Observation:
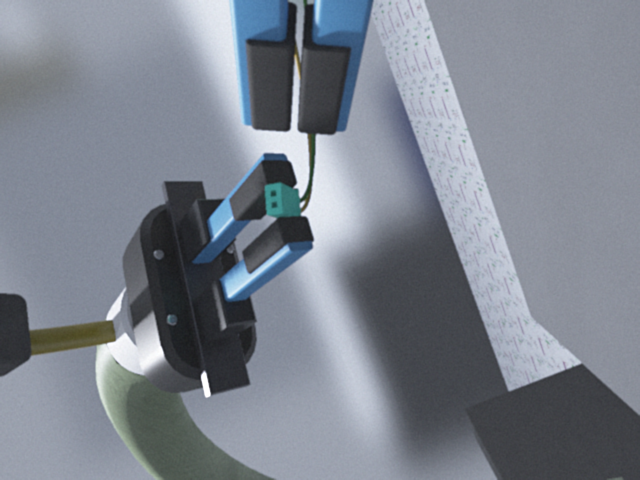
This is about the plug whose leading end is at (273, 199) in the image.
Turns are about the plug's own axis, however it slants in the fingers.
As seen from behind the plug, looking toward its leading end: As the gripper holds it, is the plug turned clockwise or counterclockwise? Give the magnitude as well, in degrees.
Counterclockwise, 13°
